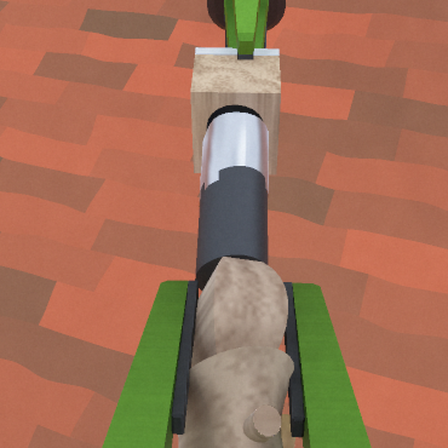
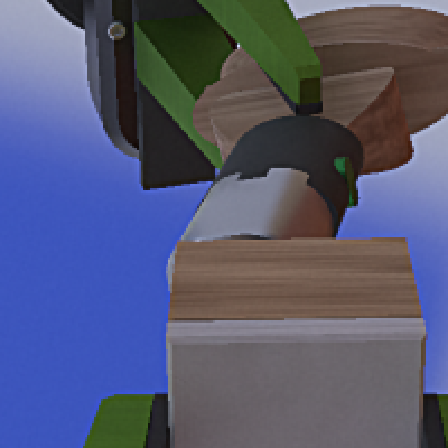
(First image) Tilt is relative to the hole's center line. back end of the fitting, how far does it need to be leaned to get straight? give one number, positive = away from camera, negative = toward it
-14°
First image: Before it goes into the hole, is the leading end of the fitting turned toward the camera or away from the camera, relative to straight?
toward
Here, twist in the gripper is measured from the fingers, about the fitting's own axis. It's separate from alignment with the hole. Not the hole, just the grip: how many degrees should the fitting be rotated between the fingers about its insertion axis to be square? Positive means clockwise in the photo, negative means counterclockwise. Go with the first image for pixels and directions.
-15°
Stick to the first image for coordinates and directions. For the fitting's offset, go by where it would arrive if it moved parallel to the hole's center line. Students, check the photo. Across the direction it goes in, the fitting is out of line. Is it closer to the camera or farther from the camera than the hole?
Closer
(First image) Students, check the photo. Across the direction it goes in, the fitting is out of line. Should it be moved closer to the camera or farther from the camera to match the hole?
Farther
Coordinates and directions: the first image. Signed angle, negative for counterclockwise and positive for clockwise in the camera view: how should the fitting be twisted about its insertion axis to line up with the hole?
-15°
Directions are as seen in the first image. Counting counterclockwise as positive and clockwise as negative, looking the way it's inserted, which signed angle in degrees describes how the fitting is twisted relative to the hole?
-15°
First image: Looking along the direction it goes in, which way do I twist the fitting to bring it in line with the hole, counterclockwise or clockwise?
Twist it 15° counterclockwise.
